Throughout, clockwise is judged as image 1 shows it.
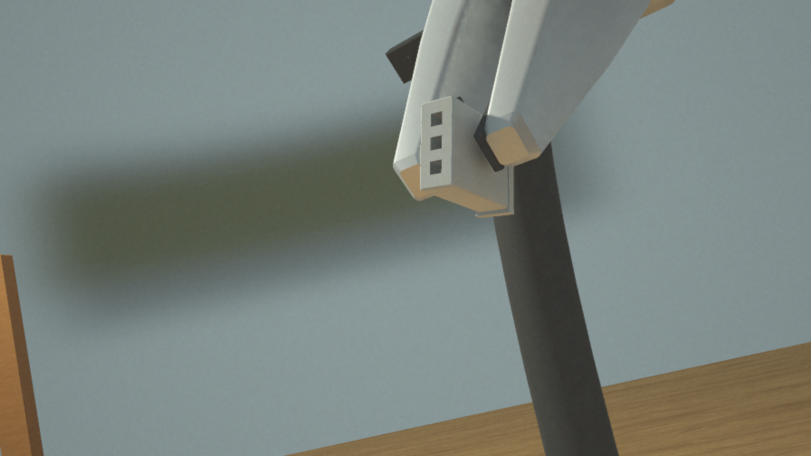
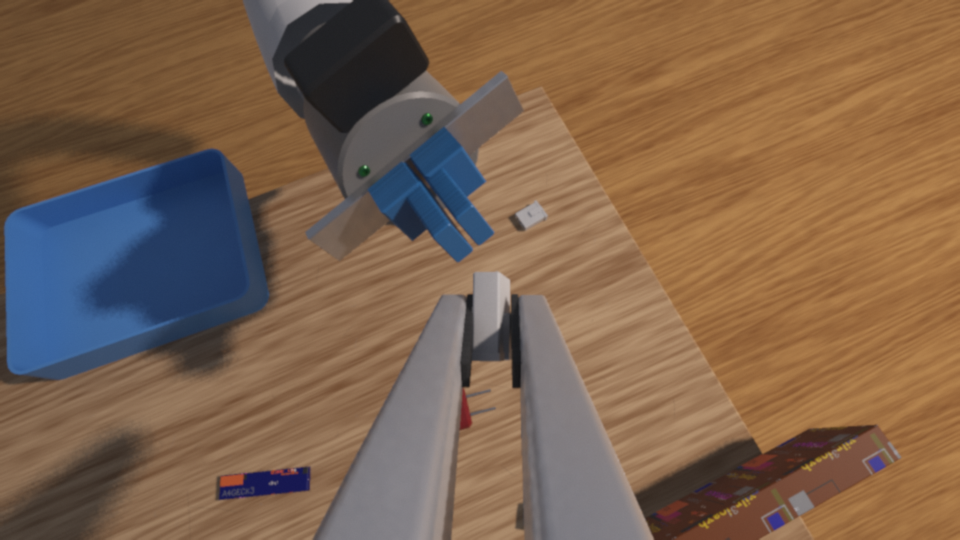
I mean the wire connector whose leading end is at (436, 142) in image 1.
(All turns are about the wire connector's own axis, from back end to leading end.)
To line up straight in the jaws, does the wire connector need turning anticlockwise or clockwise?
anticlockwise
